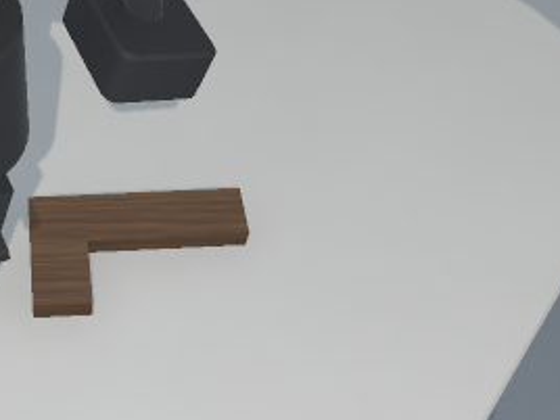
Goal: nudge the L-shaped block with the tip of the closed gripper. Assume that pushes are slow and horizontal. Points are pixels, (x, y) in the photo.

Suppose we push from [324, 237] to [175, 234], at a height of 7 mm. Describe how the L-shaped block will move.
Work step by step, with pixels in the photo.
In the photo, it goes mostly left.
The center of mass is at [118, 234].
The push's line passes through the center of mass.
Pushing left, through the center of mass, slides it with almost no turn.
Answer: It slides along with almost no turn.
